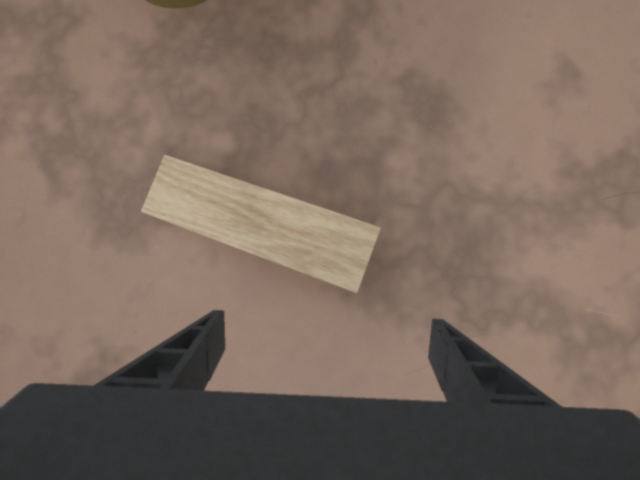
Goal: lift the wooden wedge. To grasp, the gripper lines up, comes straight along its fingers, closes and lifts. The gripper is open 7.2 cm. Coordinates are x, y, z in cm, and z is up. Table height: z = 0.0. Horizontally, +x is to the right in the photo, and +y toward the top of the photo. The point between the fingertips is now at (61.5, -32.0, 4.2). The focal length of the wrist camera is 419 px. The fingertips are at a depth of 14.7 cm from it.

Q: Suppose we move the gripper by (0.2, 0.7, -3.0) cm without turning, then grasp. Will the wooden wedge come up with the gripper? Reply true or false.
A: false
